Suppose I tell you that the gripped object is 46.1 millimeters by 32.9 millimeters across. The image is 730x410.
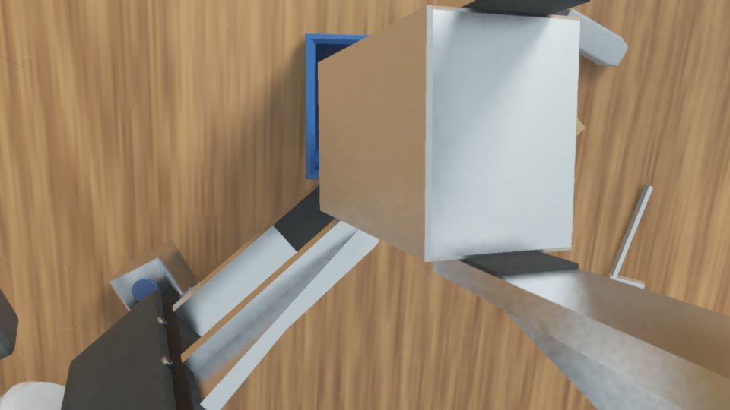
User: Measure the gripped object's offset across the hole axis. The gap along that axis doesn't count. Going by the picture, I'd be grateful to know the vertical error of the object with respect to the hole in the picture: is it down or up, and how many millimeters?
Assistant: Down, 6 mm
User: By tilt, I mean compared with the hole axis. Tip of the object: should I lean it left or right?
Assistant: Right.
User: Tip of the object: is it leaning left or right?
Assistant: Left.
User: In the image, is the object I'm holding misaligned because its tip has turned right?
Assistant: No
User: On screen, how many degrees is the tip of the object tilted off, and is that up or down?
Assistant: 8.0°, down
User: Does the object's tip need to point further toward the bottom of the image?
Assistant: No
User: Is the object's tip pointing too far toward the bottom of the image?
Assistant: Yes
